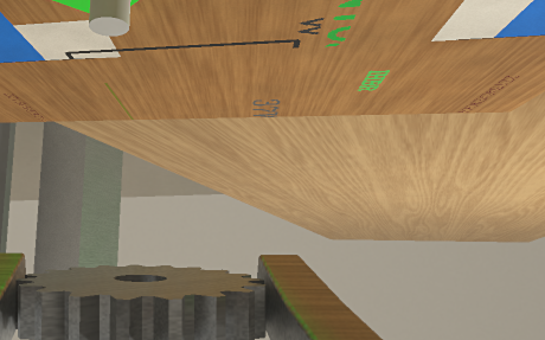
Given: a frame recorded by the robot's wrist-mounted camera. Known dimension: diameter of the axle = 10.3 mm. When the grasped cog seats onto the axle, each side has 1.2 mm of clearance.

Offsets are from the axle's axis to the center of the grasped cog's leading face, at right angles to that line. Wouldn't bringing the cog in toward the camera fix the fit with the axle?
No

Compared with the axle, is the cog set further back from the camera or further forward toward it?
Further forward

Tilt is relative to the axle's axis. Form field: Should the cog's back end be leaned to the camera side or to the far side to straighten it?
The back end should be leaned 6° to the camera side.

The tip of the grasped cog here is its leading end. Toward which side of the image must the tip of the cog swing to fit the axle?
Right

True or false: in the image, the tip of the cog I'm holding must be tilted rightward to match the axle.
True

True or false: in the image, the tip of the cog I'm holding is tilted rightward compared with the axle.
False

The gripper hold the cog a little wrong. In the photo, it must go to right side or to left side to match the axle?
Left side

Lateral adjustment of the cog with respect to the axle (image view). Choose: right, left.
Left
